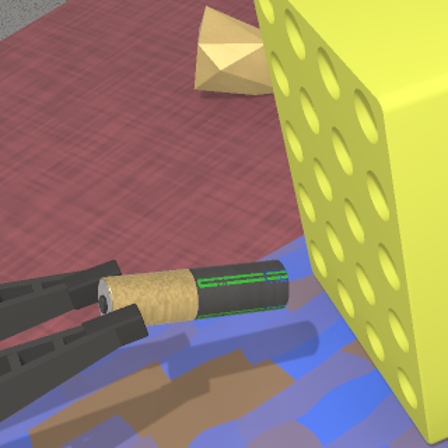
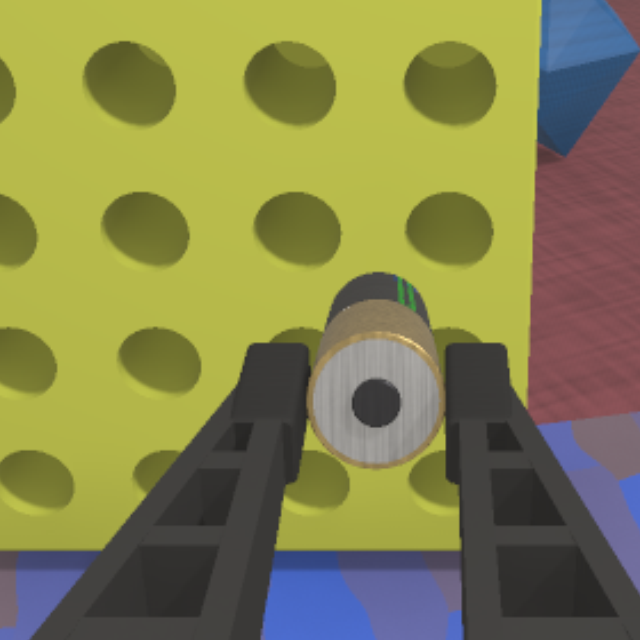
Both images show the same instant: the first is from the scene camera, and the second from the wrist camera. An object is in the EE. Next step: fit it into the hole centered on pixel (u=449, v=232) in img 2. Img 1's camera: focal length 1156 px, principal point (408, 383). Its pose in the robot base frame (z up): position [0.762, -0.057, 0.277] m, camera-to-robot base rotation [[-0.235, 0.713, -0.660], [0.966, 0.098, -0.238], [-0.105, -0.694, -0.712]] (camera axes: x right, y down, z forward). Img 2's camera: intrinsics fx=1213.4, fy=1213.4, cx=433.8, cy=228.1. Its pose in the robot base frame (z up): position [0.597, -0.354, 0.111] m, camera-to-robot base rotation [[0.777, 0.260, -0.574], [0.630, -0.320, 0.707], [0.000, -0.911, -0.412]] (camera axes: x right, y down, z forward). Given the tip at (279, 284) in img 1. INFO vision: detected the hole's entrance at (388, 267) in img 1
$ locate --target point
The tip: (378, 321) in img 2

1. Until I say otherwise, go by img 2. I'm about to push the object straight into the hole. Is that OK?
No. Swing the object's tail end 20° to the far side, pivoting on its tip. Move the object 13 mm right and 1 mm to the near side. Then push it straight in.
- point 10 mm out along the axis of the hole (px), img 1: (364, 276)
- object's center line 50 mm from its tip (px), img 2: (377, 377)
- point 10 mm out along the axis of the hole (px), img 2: (449, 252)
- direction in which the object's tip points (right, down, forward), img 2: [-0.04, -0.09, 1.00]
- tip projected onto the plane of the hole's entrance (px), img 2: (386, 234)
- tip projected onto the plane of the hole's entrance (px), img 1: (374, 248)
